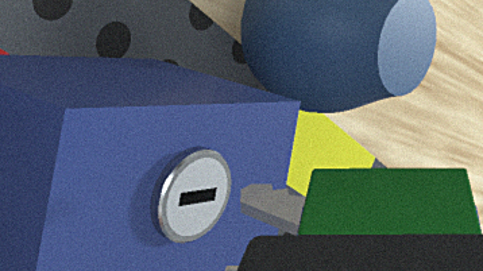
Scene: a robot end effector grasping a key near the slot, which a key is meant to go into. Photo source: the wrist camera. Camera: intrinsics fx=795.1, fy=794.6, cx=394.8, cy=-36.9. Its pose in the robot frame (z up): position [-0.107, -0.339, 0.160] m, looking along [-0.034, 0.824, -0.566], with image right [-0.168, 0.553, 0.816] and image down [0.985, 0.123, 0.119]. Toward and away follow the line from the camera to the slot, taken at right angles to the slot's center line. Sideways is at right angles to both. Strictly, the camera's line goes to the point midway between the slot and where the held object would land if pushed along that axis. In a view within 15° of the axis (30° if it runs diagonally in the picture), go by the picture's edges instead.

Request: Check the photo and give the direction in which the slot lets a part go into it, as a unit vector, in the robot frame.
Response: [0.00, 0.00, -1.00]
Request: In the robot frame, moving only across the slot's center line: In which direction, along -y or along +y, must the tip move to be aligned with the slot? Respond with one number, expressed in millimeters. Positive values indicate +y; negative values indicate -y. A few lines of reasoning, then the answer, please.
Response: Move down in the image ≈ 3.8 mm, along [0.93, -0.36, 0.00]
Move farther from the camera ≈ 1.6 mm, along [0.36, 0.93, 0.00]
y: 3.8 × -0.36 + 1.6 × 0.93 = 0.1 mm
So: 0.1
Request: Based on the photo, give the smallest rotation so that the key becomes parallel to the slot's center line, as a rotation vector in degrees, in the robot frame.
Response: [0, 0, 0]
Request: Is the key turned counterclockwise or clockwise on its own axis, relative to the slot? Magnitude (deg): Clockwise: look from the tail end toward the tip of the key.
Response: Counterclockwise, 17°
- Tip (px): (246, 192)
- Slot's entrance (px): (197, 196)
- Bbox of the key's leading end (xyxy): [240, 183, 251, 200]
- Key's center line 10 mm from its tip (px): (288, 208)
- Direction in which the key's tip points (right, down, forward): [-0.82, -0.12, 0.57]
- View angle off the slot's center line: 47°
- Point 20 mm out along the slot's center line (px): (277, 230)
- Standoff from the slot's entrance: 11.7 mm
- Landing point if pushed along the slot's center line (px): (201, 174)
